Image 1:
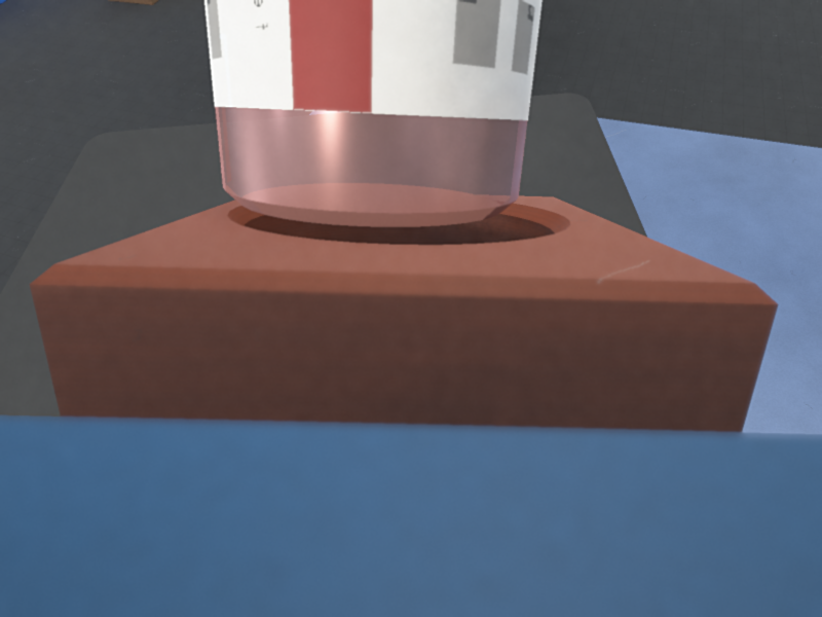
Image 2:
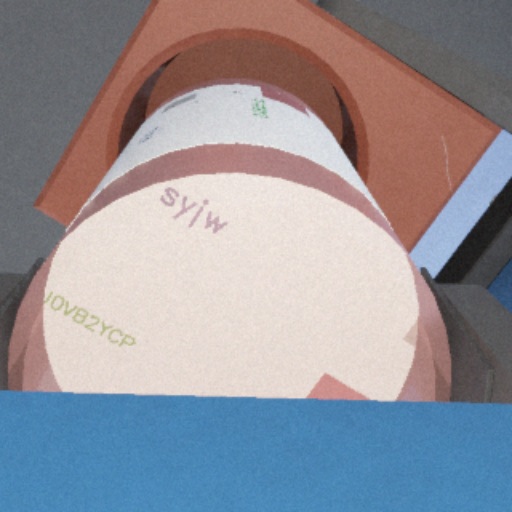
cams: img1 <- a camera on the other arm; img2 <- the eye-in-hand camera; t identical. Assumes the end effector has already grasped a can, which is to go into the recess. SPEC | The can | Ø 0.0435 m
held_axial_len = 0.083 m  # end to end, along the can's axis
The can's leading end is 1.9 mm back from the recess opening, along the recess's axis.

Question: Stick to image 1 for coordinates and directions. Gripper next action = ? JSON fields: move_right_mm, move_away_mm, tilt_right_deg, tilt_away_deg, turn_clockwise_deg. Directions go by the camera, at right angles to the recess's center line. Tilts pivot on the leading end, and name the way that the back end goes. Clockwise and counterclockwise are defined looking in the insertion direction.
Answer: {"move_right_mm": 4.2, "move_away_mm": 1.8, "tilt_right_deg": -1, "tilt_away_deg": 2, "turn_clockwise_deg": 0}

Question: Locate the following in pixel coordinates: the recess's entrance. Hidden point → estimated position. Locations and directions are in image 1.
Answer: (400, 211)

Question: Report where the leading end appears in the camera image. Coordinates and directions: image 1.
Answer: (374, 199)

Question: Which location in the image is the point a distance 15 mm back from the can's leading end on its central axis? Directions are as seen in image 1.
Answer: (375, 94)

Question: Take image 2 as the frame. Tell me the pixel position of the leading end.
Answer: (233, 188)

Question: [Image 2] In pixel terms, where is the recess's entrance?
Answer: (236, 163)

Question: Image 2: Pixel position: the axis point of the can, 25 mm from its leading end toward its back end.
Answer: (232, 224)

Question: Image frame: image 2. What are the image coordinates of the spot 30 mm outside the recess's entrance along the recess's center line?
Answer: (228, 201)

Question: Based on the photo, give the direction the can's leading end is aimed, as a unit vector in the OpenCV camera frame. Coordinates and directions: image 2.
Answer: [0.01, -0.28, 0.96]

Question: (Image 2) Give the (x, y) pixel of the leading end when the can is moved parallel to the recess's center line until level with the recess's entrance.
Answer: (234, 185)

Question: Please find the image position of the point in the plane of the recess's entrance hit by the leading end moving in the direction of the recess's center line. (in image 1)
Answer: (374, 212)

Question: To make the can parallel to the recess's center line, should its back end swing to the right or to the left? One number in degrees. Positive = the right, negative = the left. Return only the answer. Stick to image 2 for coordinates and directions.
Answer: -2

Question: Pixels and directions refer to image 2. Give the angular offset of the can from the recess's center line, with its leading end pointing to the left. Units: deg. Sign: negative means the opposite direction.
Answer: 2
